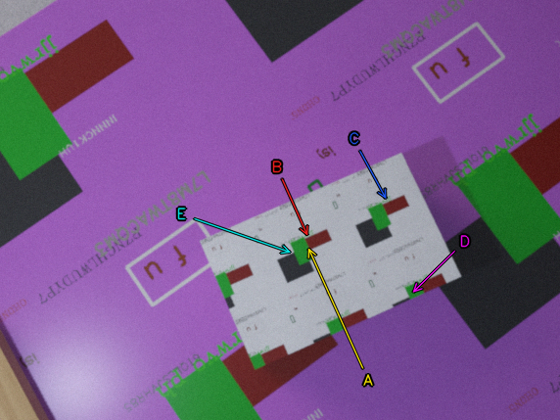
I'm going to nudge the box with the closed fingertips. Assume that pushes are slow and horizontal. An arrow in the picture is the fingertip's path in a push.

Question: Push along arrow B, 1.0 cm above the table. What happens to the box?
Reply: It slides along with almost no turn.
